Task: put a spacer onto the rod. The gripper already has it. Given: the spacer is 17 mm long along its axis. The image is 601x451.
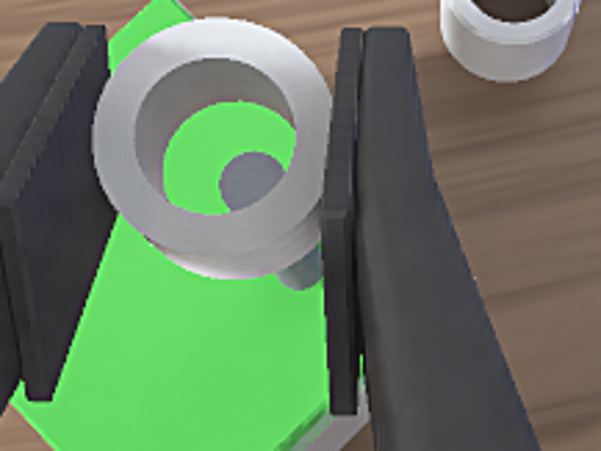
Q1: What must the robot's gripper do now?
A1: It's lined up and straight, so guide it straight on.
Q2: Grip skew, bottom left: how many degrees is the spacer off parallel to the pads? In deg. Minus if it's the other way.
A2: 0
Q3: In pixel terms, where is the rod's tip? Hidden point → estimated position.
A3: (253, 184)
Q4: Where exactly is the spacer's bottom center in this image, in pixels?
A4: (235, 171)
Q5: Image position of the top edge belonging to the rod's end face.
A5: (255, 151)
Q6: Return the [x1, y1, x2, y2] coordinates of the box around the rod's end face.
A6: [219, 151, 287, 217]
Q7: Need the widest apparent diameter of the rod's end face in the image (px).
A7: 69 px
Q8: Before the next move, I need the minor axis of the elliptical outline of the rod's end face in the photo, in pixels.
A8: 66 px
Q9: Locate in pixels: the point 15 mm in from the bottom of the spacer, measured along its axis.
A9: (216, 138)
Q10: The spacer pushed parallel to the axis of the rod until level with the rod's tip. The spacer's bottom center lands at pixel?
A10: (247, 192)
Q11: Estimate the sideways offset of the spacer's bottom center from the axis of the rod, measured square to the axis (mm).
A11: 1.2 mm
